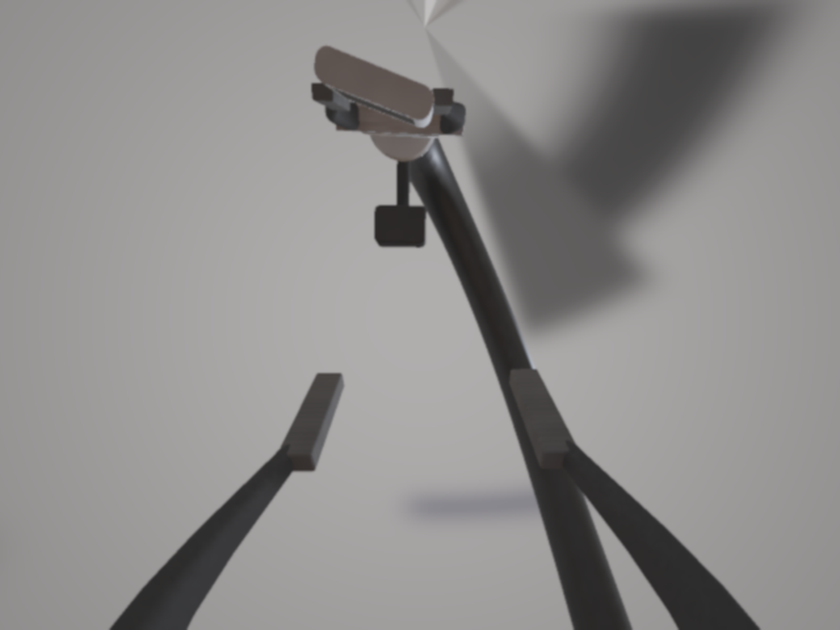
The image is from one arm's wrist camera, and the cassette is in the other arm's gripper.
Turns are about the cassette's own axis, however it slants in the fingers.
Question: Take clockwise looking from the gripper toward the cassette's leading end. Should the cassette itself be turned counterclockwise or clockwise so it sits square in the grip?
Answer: clockwise
